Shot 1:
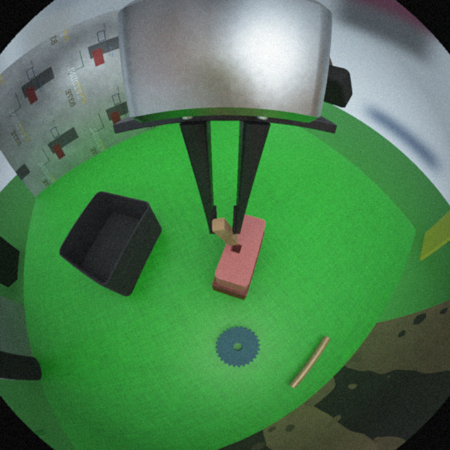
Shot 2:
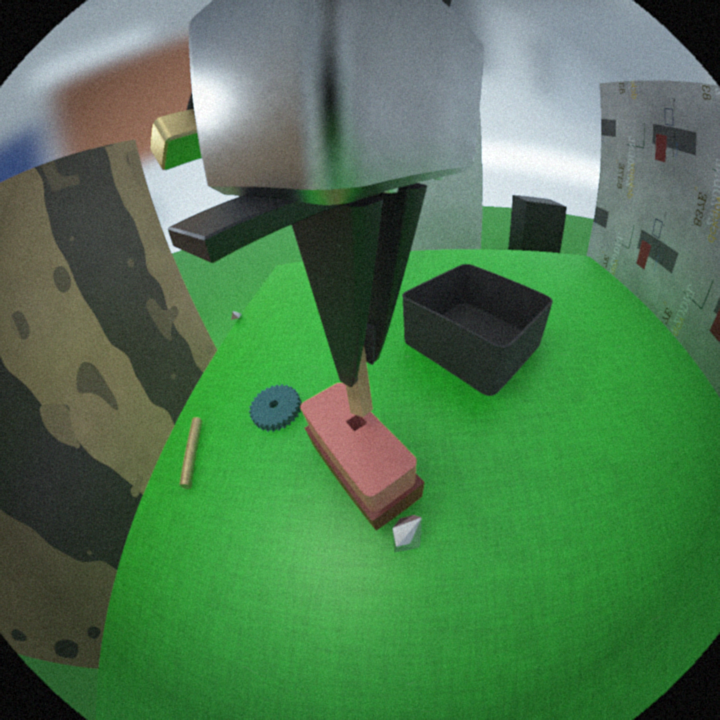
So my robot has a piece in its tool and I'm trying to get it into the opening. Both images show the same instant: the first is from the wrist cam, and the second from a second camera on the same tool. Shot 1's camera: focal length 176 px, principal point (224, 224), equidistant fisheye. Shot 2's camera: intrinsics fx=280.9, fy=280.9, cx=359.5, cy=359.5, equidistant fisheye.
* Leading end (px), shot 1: (233, 240)
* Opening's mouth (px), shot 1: (236, 247)
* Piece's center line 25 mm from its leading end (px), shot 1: (227, 234)
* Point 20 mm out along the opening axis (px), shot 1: (237, 239)
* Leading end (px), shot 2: (361, 411)
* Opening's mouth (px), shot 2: (356, 421)
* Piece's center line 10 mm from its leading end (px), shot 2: (359, 397)
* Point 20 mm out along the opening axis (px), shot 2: (351, 402)
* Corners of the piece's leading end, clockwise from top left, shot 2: (350, 413), (360, 405), (373, 409), (363, 417)
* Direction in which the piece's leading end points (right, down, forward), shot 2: [0.14, 0.92, 0.36]
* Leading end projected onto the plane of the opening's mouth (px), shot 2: (363, 420)
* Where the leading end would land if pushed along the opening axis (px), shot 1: (233, 245)

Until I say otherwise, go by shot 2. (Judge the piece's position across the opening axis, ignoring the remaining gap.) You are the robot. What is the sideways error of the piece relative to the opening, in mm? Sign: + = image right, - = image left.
+4.7 mm

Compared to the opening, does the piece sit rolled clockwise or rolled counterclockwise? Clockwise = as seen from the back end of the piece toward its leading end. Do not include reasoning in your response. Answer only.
Counterclockwise

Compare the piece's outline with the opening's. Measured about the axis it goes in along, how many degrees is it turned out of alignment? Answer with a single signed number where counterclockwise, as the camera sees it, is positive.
+19 degrees

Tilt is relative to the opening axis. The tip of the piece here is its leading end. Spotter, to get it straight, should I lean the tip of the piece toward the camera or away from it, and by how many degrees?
Away from the camera, 21°

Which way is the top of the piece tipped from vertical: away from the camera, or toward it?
away

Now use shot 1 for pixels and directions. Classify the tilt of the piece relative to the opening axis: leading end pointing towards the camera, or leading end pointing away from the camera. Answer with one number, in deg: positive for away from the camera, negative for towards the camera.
15

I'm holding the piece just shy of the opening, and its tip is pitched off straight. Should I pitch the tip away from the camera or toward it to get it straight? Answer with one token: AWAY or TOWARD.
TOWARD
